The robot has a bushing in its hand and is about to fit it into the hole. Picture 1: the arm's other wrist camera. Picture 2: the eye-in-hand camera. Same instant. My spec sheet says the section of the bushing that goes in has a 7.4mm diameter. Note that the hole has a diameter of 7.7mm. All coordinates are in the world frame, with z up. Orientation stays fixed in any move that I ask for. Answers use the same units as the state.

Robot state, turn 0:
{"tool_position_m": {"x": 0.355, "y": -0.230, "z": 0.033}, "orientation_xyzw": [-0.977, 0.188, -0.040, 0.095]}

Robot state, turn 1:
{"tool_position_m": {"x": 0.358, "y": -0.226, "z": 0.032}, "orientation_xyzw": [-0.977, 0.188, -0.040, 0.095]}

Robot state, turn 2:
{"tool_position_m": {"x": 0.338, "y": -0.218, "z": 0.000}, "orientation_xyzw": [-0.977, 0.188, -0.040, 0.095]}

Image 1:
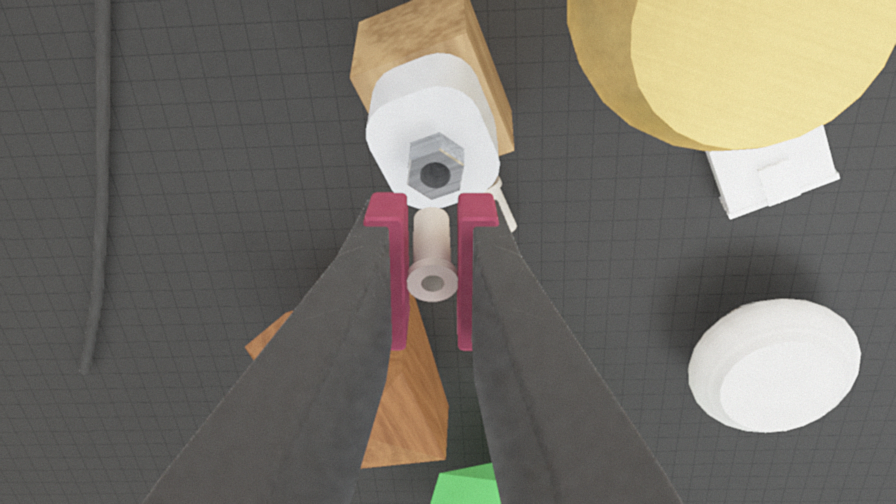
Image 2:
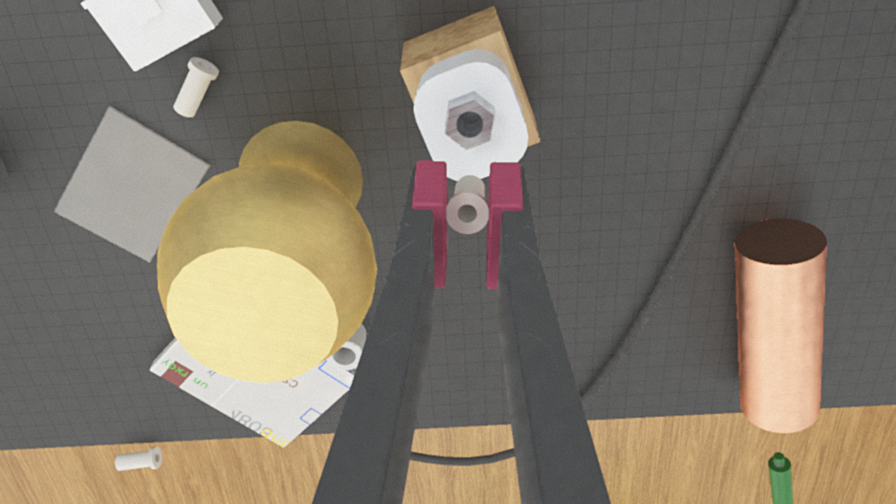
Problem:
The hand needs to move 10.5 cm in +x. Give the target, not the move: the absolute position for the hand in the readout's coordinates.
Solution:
{"x": 0.443, "y": -0.218, "z": 0.000}

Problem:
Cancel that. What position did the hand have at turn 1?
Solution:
{"x": 0.358, "y": -0.226, "z": 0.032}
